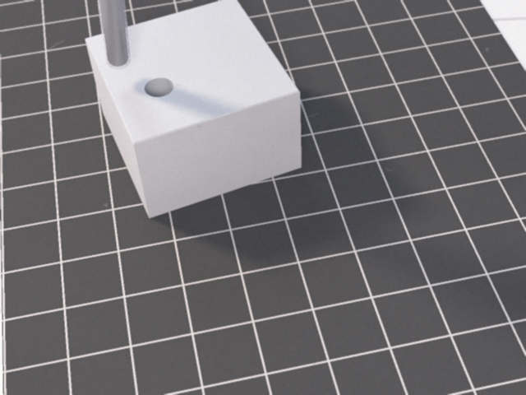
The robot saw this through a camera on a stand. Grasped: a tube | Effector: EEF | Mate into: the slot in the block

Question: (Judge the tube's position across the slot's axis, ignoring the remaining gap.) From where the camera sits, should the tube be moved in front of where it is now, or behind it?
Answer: in front
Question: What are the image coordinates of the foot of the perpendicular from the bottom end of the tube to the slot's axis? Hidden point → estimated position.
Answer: (156, 71)
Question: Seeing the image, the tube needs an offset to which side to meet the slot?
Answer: The right
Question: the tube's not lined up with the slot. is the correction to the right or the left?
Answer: to the right
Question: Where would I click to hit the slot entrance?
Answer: (159, 87)
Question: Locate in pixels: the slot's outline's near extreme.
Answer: (161, 96)
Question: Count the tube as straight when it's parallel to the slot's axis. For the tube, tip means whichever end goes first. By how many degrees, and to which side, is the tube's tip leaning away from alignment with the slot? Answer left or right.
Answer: 4 degrees, left
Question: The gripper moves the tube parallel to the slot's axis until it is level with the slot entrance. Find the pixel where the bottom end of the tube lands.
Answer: (121, 77)
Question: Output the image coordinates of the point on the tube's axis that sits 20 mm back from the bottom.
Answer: (113, 17)
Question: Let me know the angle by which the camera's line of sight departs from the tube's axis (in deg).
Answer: 48°
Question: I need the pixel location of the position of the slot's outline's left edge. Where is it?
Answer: (144, 89)
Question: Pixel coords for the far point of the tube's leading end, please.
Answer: (117, 54)
